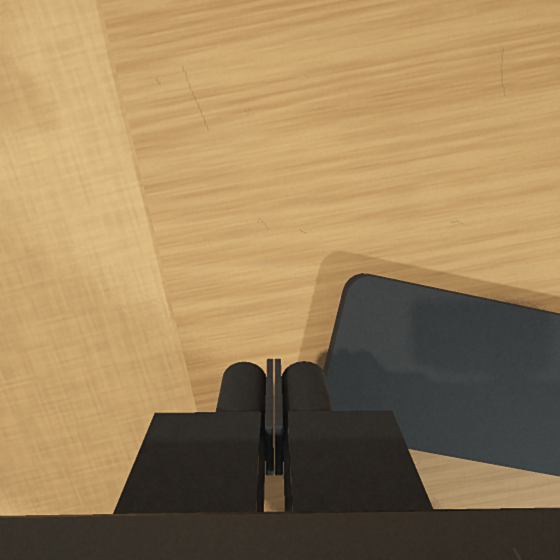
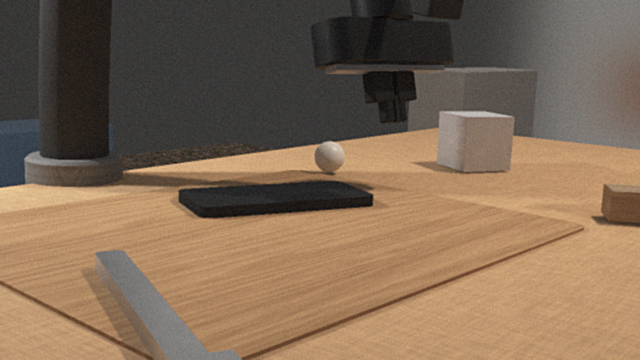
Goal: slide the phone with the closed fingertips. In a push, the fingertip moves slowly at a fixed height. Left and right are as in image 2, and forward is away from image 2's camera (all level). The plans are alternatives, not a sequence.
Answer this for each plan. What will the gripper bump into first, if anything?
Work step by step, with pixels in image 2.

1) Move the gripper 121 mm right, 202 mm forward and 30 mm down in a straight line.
Path of the gripper's tip: (393, 122) to (481, 133)
Height above the table: 68 mm to 38 mm
After 163 mm, a finger hits the steel cube at (467, 117).
Answer: The steel cube

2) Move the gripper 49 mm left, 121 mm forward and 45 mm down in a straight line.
Path of the gripper's tip: (393, 122) to (333, 151)
Height above the table: 68 mm to 23 mm
After 126 mm, a finger hits the ball at (335, 149).
Answer: The ball
